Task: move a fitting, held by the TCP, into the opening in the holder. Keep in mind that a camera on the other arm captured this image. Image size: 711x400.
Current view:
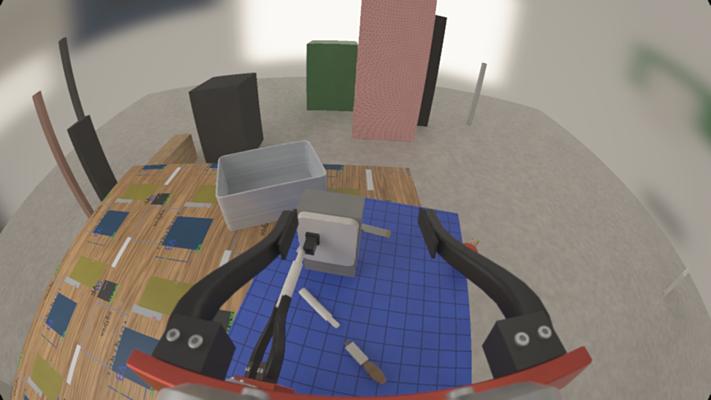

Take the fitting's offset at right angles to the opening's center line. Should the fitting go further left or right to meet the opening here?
right
